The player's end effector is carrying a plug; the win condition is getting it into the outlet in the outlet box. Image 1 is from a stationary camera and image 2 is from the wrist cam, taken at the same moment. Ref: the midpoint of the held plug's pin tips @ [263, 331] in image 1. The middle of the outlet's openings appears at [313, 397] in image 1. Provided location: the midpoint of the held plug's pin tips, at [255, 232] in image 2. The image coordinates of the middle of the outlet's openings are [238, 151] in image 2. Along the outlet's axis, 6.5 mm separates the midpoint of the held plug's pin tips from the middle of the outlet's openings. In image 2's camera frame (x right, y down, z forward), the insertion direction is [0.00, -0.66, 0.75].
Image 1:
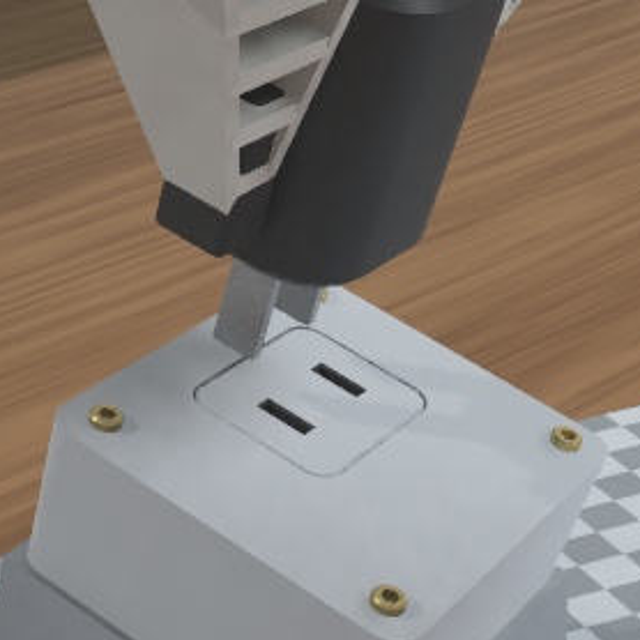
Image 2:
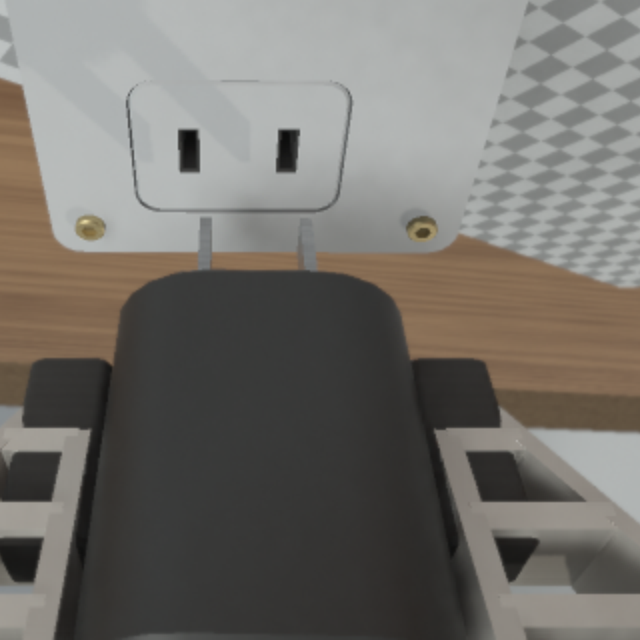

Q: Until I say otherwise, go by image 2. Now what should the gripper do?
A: Shift the plug 1.8 mm left and 8.5 mm towards the camera. Then push it straight in.
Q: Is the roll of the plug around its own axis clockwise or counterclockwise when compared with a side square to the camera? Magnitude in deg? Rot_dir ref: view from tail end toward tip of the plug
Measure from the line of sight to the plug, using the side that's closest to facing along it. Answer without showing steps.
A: Clockwise, 3°
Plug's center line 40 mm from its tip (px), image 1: [349, 37]
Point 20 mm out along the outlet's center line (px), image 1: [355, 266]
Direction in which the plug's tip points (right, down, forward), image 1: [-0.22, 0.74, 0.64]
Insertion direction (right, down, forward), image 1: [-0.22, 0.73, 0.65]
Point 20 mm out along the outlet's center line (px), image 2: [240, 270]
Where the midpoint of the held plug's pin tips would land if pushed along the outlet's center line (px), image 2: [253, 198]
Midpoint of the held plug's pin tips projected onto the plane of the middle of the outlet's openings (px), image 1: [251, 372]
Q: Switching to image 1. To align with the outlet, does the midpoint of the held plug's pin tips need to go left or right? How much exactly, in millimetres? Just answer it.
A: Right, 8.6 mm
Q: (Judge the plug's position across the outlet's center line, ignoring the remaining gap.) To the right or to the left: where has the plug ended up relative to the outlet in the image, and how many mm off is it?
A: To the left, 8.6 mm
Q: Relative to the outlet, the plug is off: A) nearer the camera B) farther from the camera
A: B
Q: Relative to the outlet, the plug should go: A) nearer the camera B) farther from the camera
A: A
